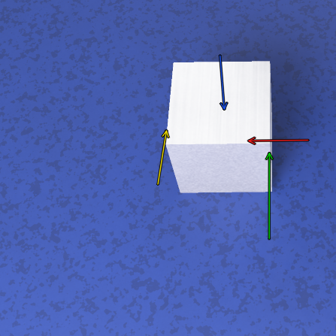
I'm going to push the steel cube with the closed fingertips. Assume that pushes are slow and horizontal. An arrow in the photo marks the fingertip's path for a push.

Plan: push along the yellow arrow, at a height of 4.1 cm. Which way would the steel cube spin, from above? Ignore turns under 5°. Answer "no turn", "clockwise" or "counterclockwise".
clockwise
